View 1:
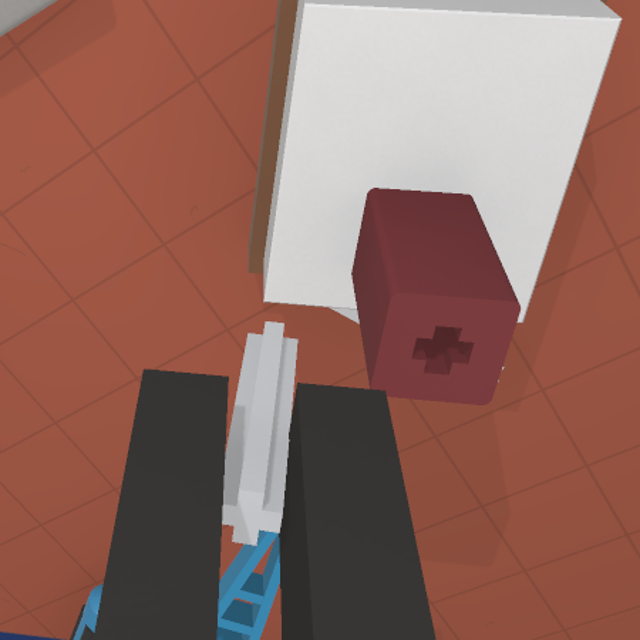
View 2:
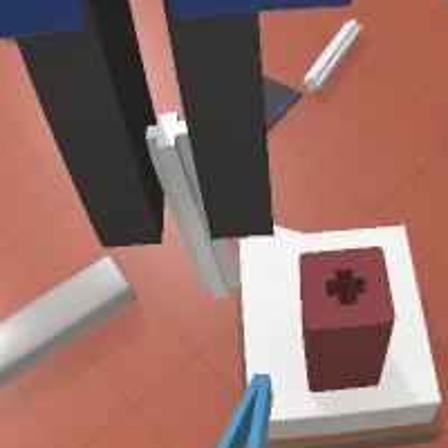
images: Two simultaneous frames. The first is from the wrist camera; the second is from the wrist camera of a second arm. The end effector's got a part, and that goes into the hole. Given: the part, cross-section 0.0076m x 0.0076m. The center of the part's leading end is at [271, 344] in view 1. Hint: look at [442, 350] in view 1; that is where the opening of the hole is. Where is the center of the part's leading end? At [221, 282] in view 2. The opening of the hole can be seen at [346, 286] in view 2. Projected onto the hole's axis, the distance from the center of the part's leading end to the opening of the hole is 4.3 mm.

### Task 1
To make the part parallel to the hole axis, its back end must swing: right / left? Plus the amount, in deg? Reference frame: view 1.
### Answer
3° right
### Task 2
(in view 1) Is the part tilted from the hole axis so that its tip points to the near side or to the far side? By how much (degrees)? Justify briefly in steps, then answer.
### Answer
Tip at [271, 344]
30 mm back along its center line: [257, 449]
If it were straight, that would be at [273, 466]
The difference has a component of 18.4 px to the near side
At about 6.14 px/mm, that's 18.4 / 6.14 = 3.0 mm
Its back end leans asin(3.0 / 30) = 6° that way, so its tip points to the far side
=> 6° to the far side
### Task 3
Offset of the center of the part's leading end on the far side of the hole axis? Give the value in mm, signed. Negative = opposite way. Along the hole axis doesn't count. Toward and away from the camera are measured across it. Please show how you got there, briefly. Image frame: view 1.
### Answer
View 1: tip at [271, 344], hole at [442, 350]
View 2: tip at [221, 282], hole at [346, 286]
Let g be the gap along the axis, d the offset away from view 1's camera, and s the offset to the right in view 1
s ≈ -25.1 mm
In view 1 it looks -7.9 mm out along the axis: 0.55 g + 0.82 d + 0.12 s = -7.9
In view 2 it looks -1.6 mm out along the axis: 0.48 g - 0.77 d + 0.42 s = -1.6
Solving: g = 4.4 mm, d = -8.9 mm
=> -8.9
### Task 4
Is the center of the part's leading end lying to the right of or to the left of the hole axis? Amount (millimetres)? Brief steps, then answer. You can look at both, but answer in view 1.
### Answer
Tip at [271, 344], hole at [442, 350]
Gap along the axis ≈ 4.3 mm
Pushed straight in, it lands at [271, 330]
Its miss has a component of 166.0 px left
Scale that way ≈ 6.61 px/mm
Offset = 166.0 / 6.61 = 25.1 mm
=> 25.1 mm left
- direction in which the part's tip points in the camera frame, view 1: [0.22, -0.51, 0.83]
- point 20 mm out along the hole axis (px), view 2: [350, 236]
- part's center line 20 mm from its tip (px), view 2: [200, 224]
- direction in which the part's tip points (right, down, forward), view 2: [0.03, 0.64, 0.77]
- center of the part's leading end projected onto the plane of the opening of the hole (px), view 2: [223, 292]
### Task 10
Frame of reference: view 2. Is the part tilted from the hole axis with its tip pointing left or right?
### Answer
right
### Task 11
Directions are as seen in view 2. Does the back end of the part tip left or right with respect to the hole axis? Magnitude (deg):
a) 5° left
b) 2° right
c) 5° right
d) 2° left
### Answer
a
